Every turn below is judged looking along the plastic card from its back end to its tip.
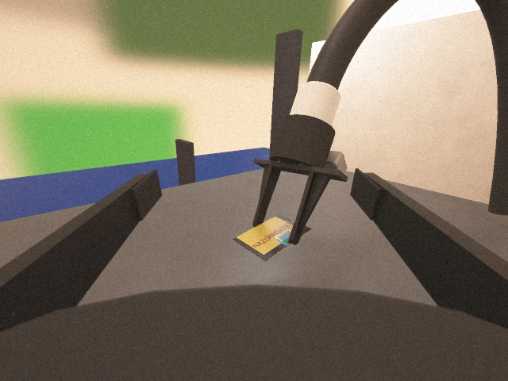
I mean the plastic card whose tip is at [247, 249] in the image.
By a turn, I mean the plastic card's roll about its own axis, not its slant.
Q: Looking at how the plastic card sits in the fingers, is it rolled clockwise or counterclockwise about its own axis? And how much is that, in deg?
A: counterclockwise, 5 degrees
